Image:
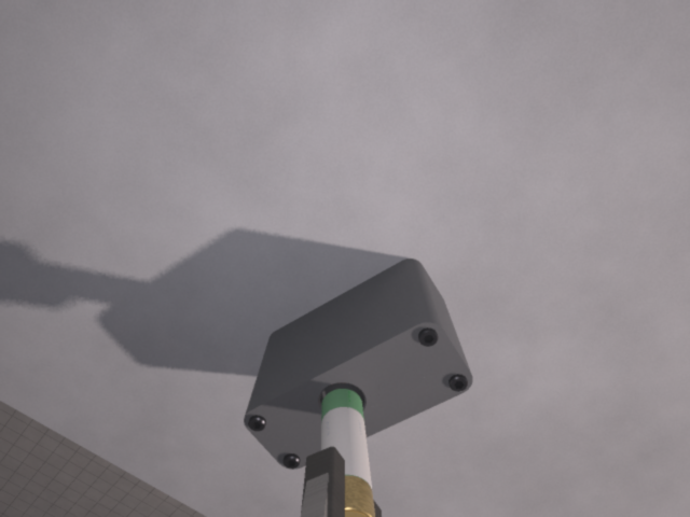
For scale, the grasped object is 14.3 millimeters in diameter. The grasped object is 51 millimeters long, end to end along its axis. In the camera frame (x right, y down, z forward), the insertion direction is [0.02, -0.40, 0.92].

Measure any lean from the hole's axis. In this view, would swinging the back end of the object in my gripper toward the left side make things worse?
No
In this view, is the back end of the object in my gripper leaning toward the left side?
No
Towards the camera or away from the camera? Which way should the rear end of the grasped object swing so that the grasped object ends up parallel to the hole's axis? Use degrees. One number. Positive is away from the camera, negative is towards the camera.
5
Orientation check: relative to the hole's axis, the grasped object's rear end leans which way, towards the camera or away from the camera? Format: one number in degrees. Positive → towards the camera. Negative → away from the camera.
5
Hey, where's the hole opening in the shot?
[342, 401]
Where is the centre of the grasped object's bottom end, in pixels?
[341, 405]
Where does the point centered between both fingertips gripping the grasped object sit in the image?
[344, 484]
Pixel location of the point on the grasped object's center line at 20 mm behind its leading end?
[343, 445]
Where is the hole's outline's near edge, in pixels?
[343, 384]
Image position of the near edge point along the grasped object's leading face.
[342, 388]
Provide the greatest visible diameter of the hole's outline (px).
44
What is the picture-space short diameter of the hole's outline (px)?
35
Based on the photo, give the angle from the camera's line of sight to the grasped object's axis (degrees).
37
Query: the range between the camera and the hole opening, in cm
17.0 cm
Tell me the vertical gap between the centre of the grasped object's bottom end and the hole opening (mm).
2
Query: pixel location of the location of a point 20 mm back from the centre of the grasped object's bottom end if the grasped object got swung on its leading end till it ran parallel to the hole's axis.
[340, 449]
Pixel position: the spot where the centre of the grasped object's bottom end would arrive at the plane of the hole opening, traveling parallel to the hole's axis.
[342, 401]
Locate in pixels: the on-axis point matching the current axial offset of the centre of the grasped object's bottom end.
[342, 405]
